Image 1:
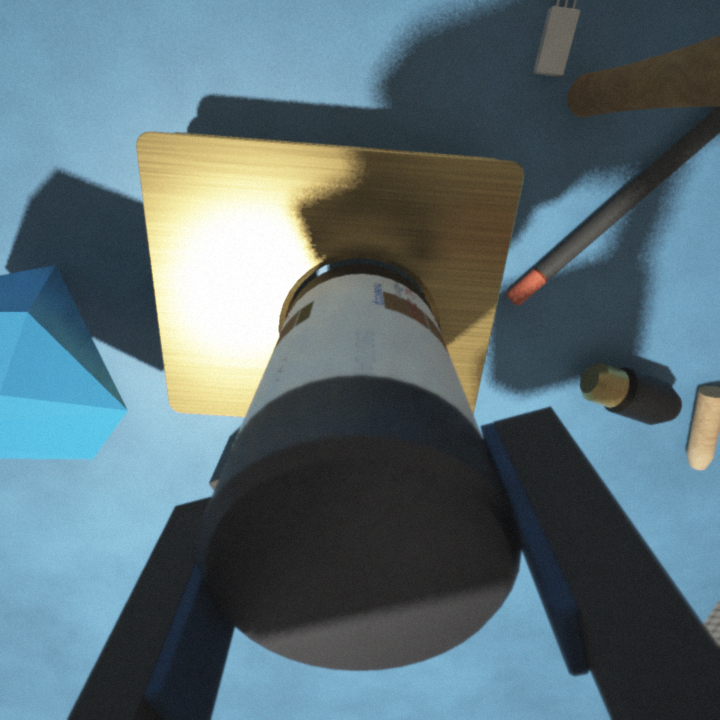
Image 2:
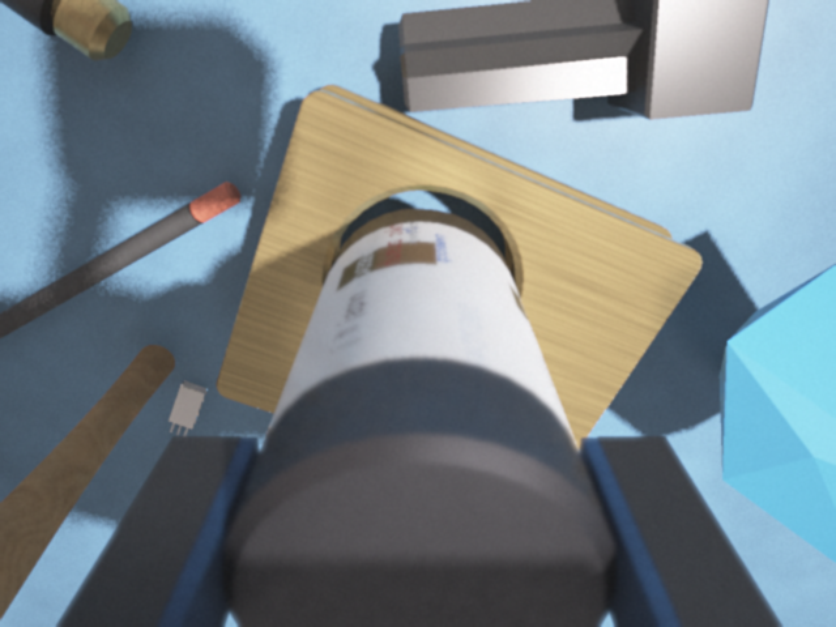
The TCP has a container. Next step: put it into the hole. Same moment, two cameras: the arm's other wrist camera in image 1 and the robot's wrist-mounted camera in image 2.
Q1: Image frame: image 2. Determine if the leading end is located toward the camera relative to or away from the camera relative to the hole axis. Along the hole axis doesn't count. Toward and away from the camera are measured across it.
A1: Away
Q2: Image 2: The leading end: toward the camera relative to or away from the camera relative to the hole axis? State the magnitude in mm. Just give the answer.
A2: Away, 1 mm
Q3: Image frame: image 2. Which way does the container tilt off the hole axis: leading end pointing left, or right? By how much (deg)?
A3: 0°
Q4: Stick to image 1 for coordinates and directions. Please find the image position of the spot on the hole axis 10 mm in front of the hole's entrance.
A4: x=359, y=347
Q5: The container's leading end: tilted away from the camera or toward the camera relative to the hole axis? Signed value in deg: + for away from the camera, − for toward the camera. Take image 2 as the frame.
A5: 0
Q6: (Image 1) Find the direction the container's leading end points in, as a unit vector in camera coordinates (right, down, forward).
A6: [0.00, -0.43, 0.90]
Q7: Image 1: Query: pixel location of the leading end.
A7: x=360, y=335
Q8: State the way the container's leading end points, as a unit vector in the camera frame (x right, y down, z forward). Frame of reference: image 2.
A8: [0.00, -0.43, 0.90]
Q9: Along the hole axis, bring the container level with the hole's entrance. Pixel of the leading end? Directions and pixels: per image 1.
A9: x=360, y=330
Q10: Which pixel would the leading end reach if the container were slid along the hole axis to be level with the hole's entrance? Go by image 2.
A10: x=419, y=289
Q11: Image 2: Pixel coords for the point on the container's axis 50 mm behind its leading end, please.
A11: x=419, y=409
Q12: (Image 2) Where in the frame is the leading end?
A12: x=419, y=295
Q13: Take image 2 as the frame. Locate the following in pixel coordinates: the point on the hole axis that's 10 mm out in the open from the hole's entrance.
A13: x=423, y=300
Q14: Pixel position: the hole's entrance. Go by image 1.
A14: x=359, y=334
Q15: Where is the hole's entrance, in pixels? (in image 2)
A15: x=422, y=284
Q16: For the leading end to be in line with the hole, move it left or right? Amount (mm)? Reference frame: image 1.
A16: Left, 1 mm
